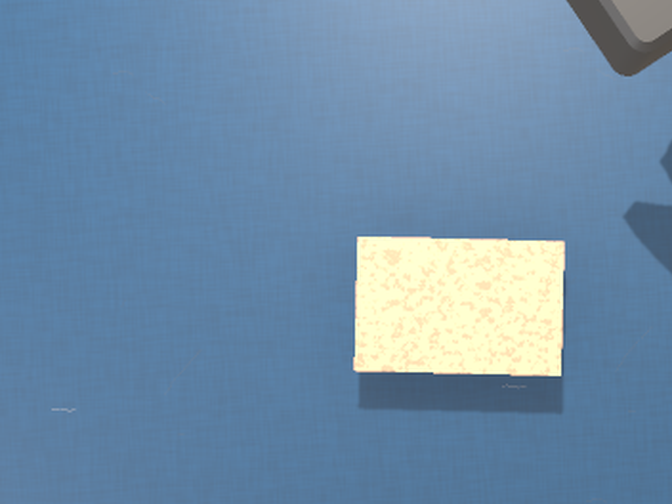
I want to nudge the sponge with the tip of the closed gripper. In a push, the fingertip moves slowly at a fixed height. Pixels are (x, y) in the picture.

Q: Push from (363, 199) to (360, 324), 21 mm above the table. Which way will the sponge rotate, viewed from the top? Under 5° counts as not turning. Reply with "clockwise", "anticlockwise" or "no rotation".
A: anticlockwise
